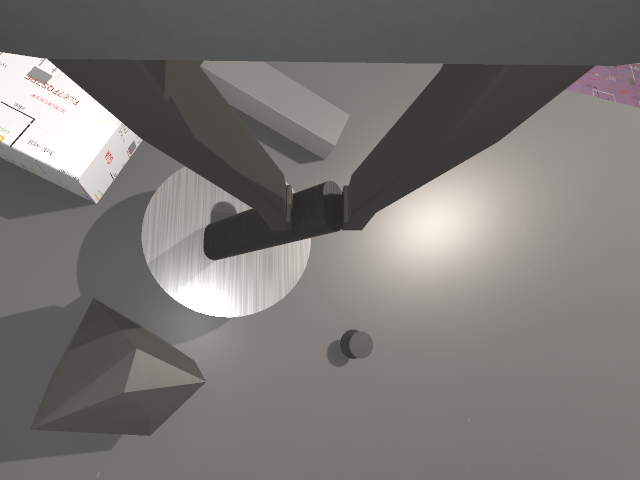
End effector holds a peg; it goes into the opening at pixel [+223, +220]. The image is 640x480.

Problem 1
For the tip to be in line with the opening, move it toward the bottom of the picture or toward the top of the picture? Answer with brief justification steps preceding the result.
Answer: Tip at [214, 241], opening at [223, 220]
Gap along the axis ≈ 5.3 mm
Pushed straight in, it lands at [213, 243]
Its miss has a component of 23.9 px toward the bottom of the picture
Scale that way ≈ 1.5 px/mm
Offset = 23.9 / 1.5 = 15.9 mm
So: up
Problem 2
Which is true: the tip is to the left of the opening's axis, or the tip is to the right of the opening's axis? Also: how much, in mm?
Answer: left, 4.9 mm
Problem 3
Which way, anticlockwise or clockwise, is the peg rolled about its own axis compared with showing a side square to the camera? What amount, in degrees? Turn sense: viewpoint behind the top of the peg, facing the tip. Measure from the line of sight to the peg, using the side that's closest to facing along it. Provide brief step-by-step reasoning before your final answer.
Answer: Across its tip, its midline runs from [213, 260] to [215, 223]
Square to the camera, that would run from [220, 259] to [208, 223]
So it's rolled about 25° clockwise
So: clockwise, 25°
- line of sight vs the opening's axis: 17°
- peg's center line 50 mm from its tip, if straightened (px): [219, 219]
